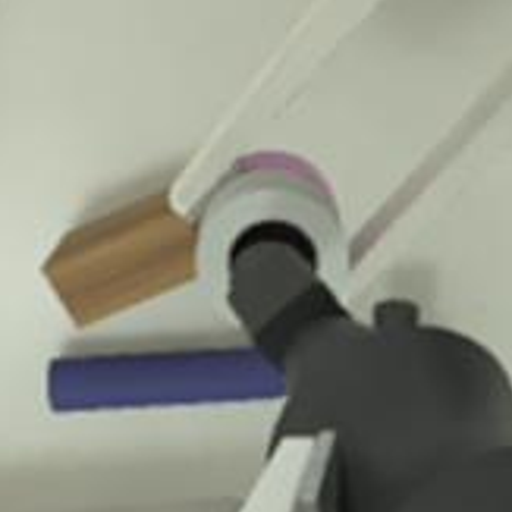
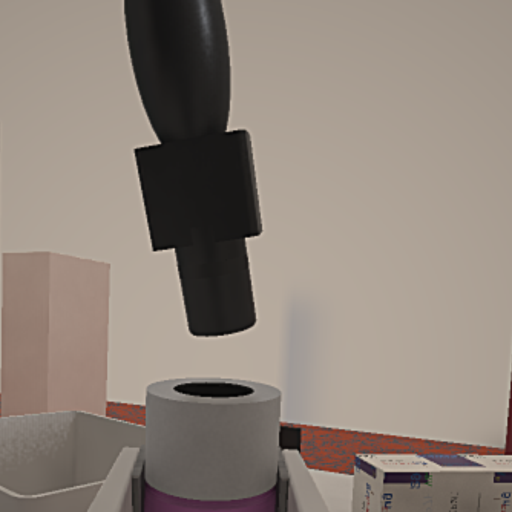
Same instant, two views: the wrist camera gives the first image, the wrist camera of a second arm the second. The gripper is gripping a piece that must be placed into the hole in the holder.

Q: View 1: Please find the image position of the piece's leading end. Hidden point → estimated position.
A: (267,278)

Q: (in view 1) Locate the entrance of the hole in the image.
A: (273,262)

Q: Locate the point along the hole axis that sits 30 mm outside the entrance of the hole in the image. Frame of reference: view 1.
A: (274,319)

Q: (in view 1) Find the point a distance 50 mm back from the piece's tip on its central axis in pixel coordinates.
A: (361,400)

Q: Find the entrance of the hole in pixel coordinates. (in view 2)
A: (213,389)

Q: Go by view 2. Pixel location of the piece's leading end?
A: (223,327)

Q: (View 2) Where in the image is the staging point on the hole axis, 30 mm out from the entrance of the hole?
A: (219,232)

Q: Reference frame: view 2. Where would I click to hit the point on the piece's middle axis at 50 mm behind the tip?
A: (177,38)

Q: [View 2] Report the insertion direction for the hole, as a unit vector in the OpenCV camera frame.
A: [-0.04, 0.99, 0.15]

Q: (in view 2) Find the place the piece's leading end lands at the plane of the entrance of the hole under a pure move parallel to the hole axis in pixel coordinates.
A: (220,389)

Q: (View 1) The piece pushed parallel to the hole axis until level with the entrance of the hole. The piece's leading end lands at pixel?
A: (267,257)

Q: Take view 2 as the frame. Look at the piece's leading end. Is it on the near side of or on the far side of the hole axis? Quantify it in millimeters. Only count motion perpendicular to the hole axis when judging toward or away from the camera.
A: 0 mm

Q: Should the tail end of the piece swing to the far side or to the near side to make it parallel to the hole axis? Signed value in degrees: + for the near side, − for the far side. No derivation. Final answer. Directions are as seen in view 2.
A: -8

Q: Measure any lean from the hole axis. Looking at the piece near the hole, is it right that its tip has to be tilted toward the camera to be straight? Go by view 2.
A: Yes

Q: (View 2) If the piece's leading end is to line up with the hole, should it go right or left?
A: left

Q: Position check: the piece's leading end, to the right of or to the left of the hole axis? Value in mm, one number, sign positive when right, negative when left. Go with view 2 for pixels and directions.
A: 1

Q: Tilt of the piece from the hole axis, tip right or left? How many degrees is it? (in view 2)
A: right, 11°
